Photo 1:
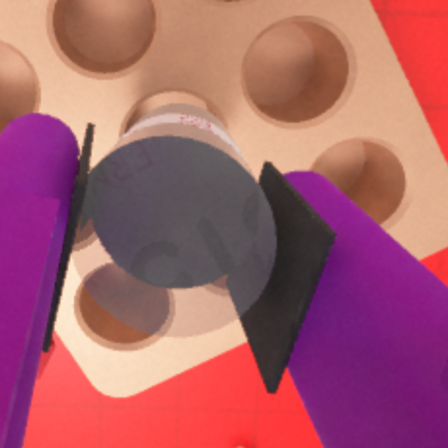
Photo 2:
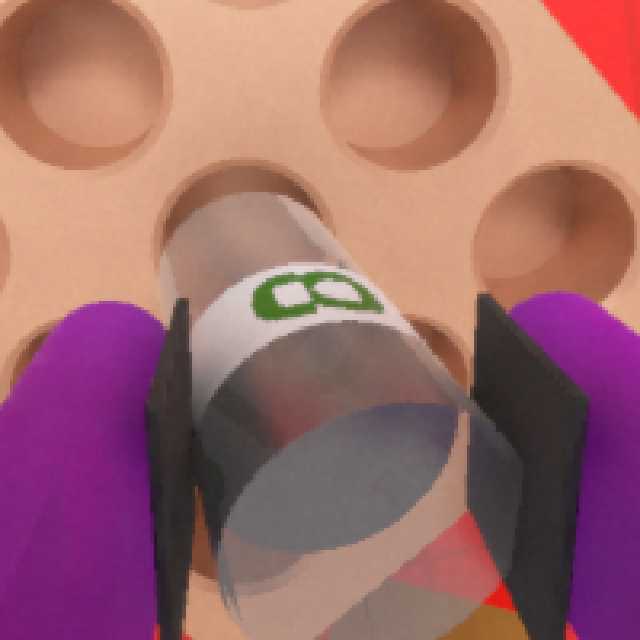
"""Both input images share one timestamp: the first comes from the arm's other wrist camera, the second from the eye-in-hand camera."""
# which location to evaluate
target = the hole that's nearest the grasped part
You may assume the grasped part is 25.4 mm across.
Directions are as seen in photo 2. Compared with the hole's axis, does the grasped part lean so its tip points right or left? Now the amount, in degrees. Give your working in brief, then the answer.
Tip at [248, 276]
50 mm back along its center line: [375, 537]
If it were straight, that would be at [276, 494]
The difference has a component of 95.1 px right
At about 13.1 px/mm, that's 95.1 / 13.1 = 7.3 mm
Its tail end leans asin(7.3 / 50) = 8° that way, so its tip points left
Answer: 8° left
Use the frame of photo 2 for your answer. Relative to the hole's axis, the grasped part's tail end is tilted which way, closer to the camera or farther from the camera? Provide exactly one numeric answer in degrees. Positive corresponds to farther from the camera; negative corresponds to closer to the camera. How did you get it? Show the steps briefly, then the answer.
Tip at [248, 276]
50 mm back along its center line: [375, 537]
If it were straight, that would be at [276, 494]
The difference has a component of 63.2 px farther from the camera
At about 11.27 px/mm, that's 63.2 / 11.27 = 5.6 mm
Its tail end leans asin(5.6 / 50) = 6° that way, so its tip points closer to the camera
Answer: +6
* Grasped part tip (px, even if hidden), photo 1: [178, 157]
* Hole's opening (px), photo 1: [173, 142]
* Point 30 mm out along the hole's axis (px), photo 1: [188, 187]
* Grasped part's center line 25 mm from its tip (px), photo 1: [175, 184]
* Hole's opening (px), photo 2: [244, 249]
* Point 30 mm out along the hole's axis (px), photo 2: [254, 324]
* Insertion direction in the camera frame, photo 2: [-0.05, -0.26, 0.96]
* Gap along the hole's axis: 12.5 mm
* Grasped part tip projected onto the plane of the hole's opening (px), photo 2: [244, 250]
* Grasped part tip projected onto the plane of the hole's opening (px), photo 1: [173, 141]
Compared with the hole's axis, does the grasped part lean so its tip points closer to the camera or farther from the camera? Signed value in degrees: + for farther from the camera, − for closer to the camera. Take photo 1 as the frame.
+9
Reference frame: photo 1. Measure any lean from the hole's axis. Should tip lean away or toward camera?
toward
